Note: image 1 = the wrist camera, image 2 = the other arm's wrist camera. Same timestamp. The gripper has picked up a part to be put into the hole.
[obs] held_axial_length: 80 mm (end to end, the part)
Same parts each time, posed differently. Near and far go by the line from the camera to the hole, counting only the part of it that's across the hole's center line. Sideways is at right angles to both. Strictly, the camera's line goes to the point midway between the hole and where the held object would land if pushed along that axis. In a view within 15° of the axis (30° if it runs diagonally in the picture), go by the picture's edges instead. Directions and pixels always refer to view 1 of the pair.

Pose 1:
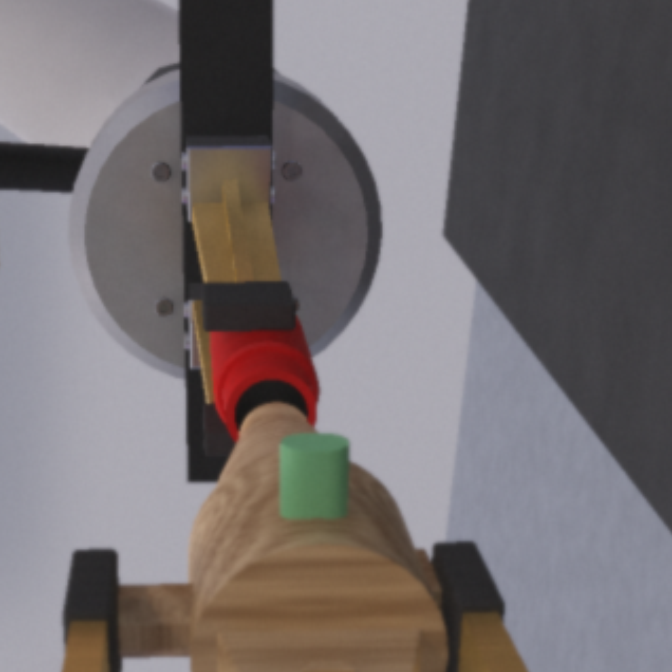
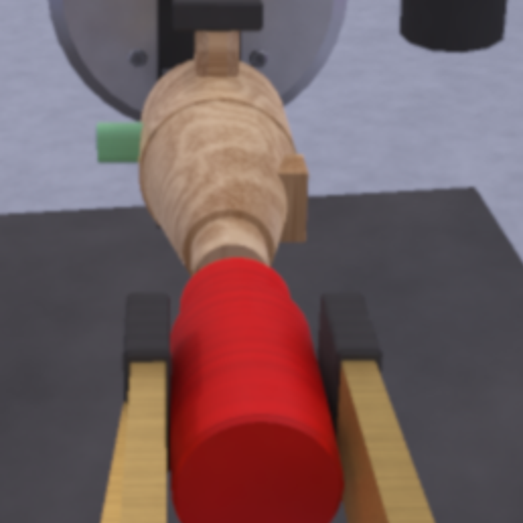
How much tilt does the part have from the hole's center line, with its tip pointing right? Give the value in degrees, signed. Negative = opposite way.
0.0
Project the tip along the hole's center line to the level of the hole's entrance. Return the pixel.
[271, 414]

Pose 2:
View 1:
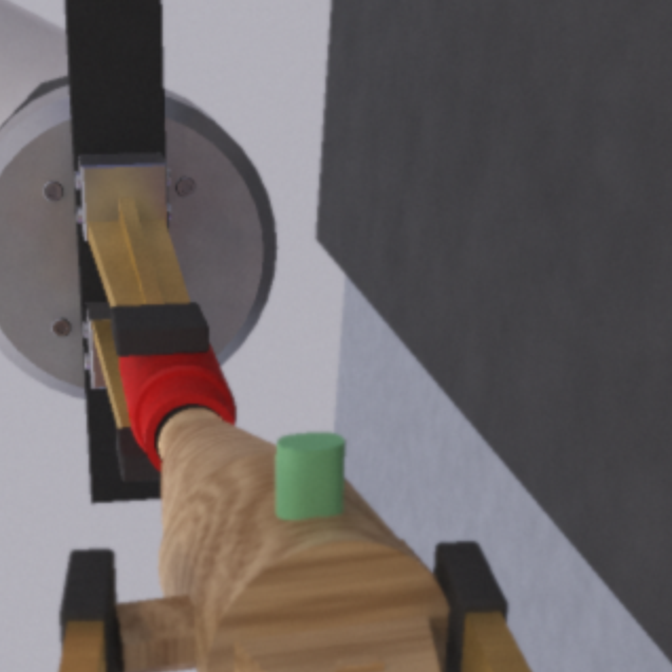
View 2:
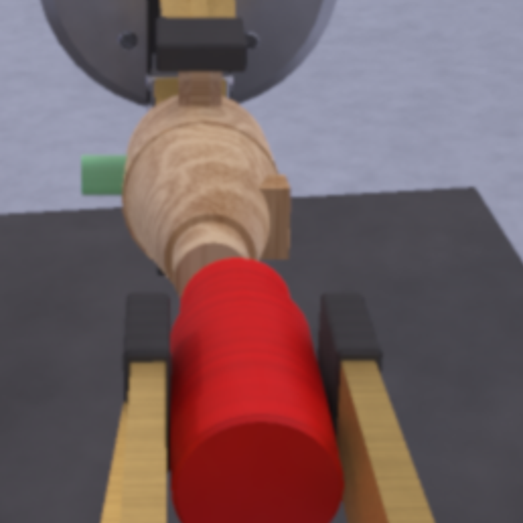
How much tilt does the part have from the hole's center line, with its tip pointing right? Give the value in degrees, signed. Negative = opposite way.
-6.0
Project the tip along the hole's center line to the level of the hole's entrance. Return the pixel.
[187, 423]

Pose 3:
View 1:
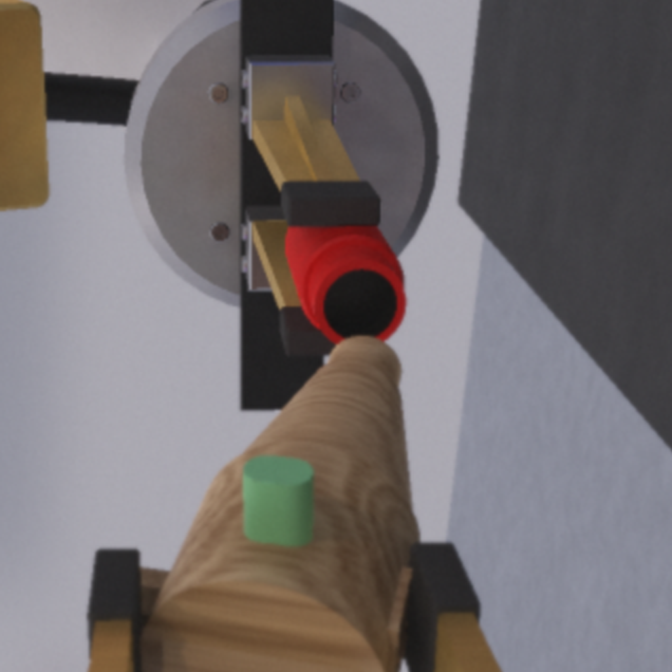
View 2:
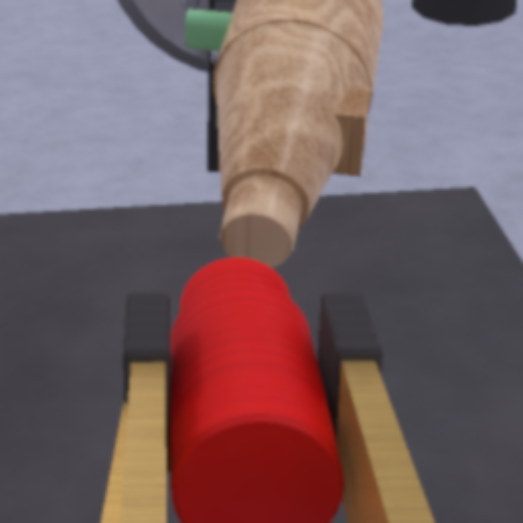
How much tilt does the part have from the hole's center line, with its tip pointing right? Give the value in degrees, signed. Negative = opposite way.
20.3
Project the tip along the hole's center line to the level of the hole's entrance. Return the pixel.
[350, 329]

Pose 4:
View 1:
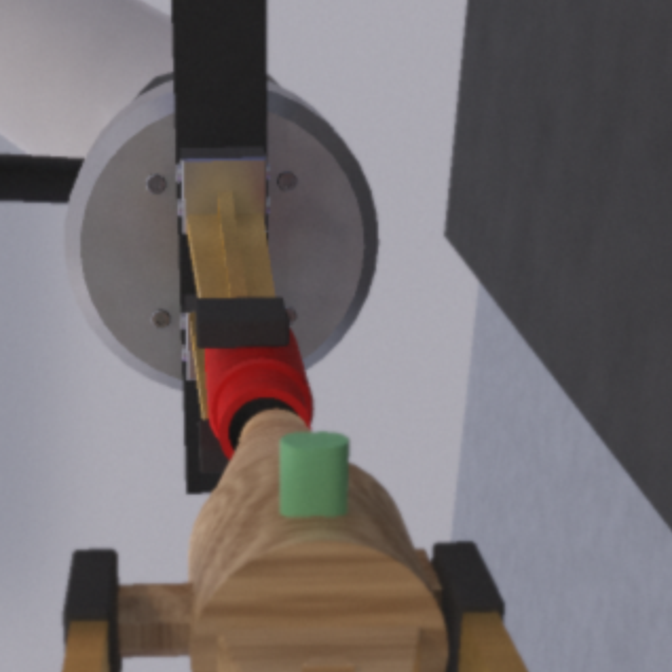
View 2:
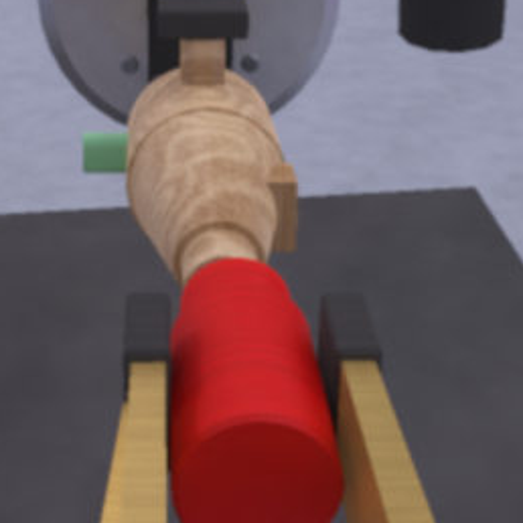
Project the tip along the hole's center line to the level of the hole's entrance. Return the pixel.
[272, 424]

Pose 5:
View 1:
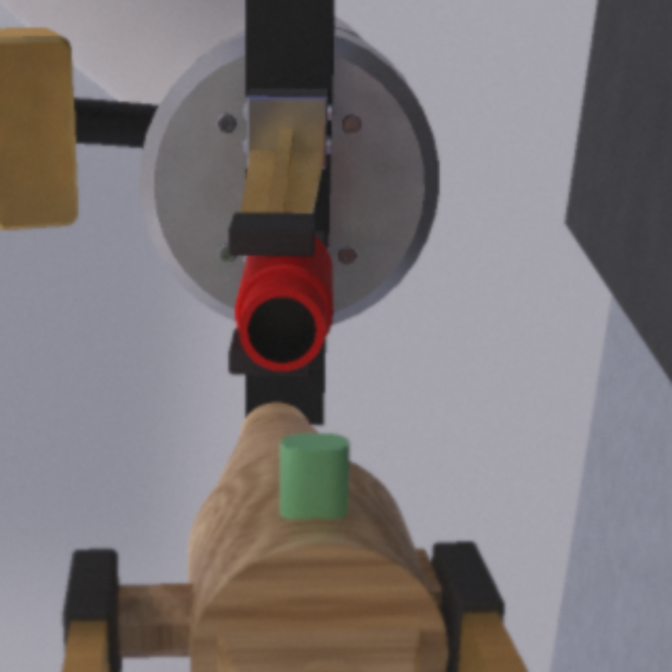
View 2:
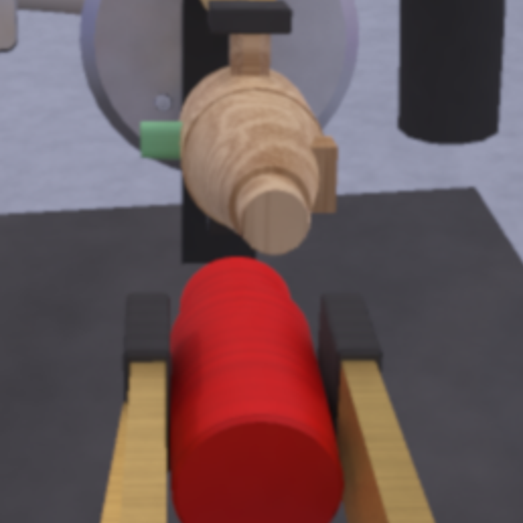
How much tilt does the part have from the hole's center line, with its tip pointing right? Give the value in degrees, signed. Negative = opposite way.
-6.1
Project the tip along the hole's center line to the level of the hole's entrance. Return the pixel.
[281, 373]

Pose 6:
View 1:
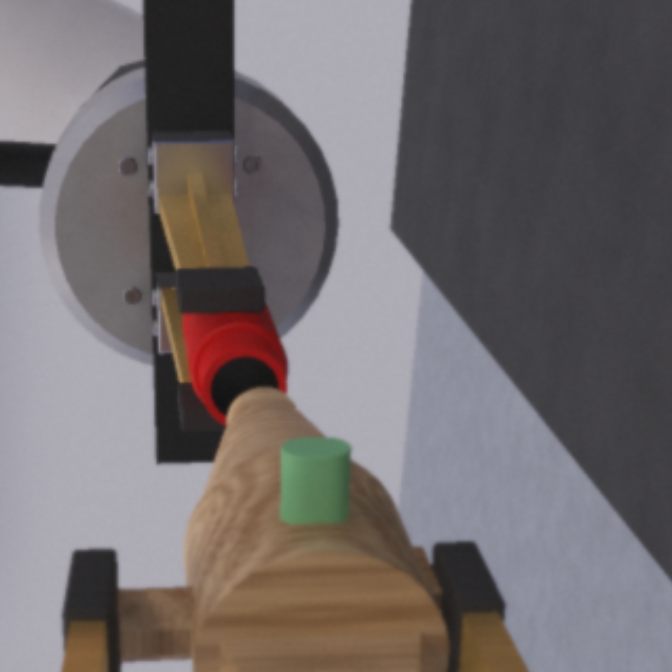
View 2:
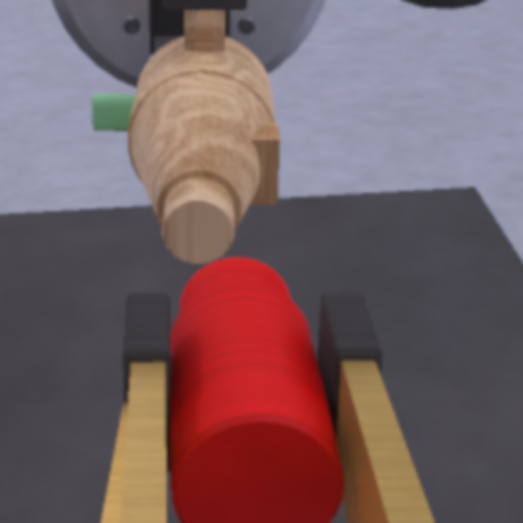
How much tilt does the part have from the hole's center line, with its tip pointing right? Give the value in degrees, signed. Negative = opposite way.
1.1
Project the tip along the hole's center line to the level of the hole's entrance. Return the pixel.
[246, 365]
